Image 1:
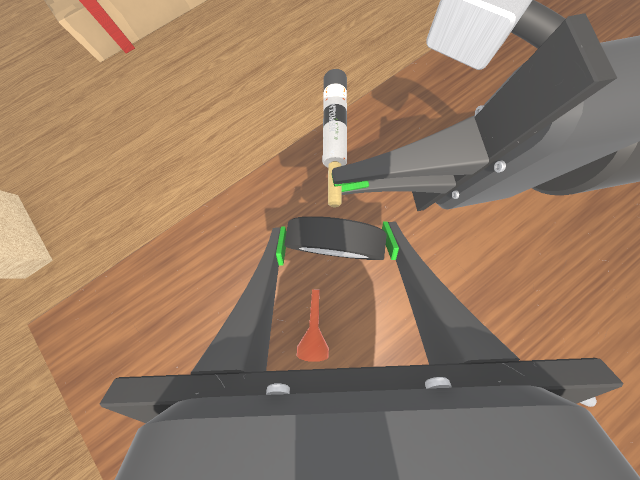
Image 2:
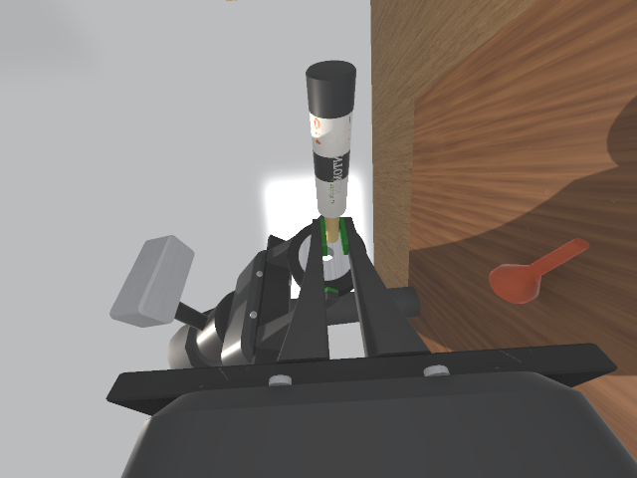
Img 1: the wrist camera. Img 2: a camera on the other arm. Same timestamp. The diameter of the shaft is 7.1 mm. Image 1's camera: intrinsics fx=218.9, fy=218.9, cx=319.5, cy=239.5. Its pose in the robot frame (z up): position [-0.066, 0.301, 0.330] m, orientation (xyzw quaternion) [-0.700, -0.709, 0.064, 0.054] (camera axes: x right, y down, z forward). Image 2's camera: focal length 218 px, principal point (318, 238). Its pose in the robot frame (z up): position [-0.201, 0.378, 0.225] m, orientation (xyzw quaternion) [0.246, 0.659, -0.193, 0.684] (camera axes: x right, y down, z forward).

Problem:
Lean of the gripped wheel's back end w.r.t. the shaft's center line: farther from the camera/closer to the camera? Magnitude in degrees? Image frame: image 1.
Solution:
2 degrees farther
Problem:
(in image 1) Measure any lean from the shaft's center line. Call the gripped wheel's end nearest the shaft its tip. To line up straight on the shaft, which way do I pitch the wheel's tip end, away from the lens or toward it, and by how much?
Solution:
Away from the lens, 2°
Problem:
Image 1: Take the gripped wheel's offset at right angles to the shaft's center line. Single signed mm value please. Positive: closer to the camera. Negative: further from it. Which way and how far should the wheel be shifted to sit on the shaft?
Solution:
-3.6
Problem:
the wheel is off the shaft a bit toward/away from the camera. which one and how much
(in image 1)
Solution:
toward, 3.6 mm
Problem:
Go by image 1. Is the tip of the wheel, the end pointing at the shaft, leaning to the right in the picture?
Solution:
Yes
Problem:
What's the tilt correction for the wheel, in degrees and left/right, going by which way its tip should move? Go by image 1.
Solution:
7° left
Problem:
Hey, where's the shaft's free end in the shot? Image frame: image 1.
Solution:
(334, 205)
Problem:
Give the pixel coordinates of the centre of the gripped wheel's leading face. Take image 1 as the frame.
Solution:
(336, 228)
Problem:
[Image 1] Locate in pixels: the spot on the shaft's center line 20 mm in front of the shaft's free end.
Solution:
(334, 243)
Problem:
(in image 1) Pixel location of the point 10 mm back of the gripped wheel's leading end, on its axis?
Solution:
(333, 248)
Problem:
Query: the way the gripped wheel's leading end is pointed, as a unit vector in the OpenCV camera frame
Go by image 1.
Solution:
[0.14, -0.98, 0.12]
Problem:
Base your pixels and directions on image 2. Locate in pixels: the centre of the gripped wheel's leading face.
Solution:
(326, 253)
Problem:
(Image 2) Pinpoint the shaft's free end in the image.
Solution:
(332, 239)
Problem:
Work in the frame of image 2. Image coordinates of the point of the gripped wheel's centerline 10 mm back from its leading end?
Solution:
(327, 260)
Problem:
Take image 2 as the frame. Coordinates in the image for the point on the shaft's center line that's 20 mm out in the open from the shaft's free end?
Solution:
(332, 257)
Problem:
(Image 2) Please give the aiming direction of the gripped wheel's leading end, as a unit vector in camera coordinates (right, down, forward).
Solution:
[-0.09, -0.48, -0.87]
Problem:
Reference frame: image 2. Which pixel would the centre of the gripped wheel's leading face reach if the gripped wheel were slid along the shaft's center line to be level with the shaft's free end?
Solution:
(325, 240)
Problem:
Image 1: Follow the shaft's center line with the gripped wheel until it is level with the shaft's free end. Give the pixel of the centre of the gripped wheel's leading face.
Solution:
(336, 203)
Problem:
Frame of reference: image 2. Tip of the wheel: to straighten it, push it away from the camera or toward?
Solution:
Away
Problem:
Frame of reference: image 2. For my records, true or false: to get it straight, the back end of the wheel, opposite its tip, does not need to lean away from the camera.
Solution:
True
